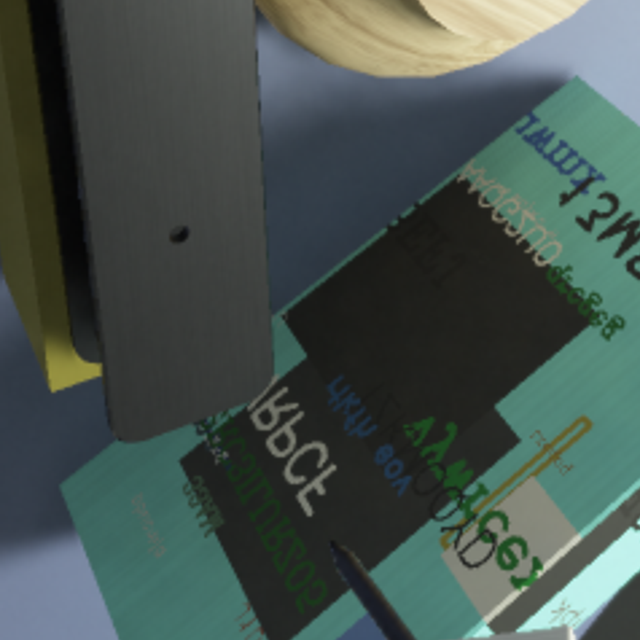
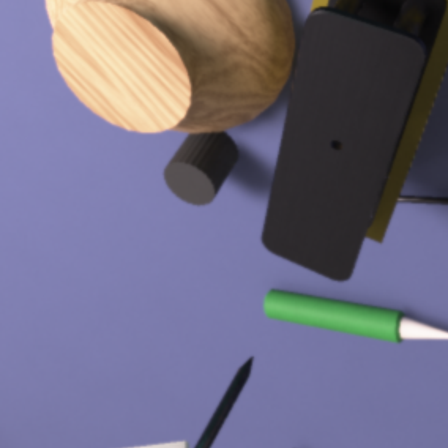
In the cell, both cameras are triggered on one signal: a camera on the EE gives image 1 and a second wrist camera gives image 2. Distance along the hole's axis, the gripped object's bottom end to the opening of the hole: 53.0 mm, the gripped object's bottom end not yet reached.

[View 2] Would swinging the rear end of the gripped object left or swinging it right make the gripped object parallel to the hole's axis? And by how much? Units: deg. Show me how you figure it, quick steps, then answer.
Leading end at (252, 356)
10 mm back along its center line: (223, 409)
If it were straight, that would be at (227, 410)
The difference has a component of 4.0 px left
At about 6.77 px/mm, that's 4.0 / 6.77 = 0.6 mm
Its rear end leans asin(0.6 / 10) = 3° that way, so its leading end points right
=> 3° right

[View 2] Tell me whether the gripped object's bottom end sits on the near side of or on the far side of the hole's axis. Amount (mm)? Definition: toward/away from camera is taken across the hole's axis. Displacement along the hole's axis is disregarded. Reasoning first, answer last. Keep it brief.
View 2: leading end at (252, 356), hole at (336, 145)
View 1: leading end at (330, 540), hole at (179, 234)
Let g be the gap along the axis, d the offset away from view 2's camera, and s the offset to the right in view 2
s ≈ 2.8 mm
In view 2 it looks 36.8 mm out along the axis: 0.71 g + 0.71 d - 0.01 s = 36.8
In view 1 it looks 32.9 mm out along the axis: 0.63 g - 0.69 d - 0.36 s = 32.9
Solving: g = 52.8 mm, d = -0.9 mm
=> 0.9 mm to the near side

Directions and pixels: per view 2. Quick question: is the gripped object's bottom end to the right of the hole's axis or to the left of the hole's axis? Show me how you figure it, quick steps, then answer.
Leading end at (252, 356), hole at (336, 145)
Gap along the axis ≈ 53.0 mm
Pushed straight in, it lands at (350, 148)
Its miss has a component of 13.9 px right
Scale that way ≈ 4.95 px/mm
Offset = 13.9 / 4.95 = 2.8 mm
=> right
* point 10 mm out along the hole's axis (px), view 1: (206, 278)
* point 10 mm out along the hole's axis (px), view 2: (321, 176)
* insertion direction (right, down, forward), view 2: [0.47, -0.55, 0.69]
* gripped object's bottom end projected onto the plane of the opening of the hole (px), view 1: (157, 244)

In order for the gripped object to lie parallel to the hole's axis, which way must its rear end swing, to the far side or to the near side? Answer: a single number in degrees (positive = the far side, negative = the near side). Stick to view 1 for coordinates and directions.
1

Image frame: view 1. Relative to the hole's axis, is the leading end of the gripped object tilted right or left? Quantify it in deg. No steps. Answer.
4° left
